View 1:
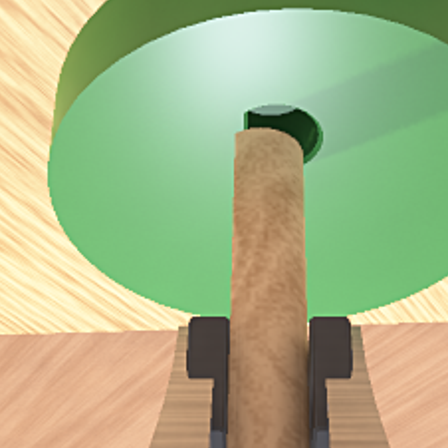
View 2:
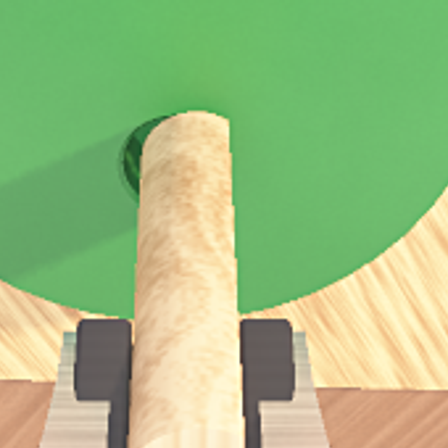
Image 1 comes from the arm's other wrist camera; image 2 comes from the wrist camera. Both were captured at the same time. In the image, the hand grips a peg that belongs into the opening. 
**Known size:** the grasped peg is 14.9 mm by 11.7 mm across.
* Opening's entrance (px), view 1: (274, 139)
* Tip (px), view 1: (260, 157)
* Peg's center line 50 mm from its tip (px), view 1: (258, 417)
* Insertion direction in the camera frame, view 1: [-0.03, -0.84, 0.54]
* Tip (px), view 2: (196, 159)
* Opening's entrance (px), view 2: (178, 167)
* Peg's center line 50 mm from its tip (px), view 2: (199, 414)
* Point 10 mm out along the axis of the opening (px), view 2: (175, 209)
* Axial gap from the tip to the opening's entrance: 2 mm
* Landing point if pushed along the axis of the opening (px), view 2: (196, 152)
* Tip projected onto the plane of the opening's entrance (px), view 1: (260, 150)

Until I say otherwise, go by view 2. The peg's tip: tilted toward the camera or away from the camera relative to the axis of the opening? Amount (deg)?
Away, 1°

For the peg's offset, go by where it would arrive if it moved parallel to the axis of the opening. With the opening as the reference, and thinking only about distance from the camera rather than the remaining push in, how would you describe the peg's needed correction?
Further from the camera
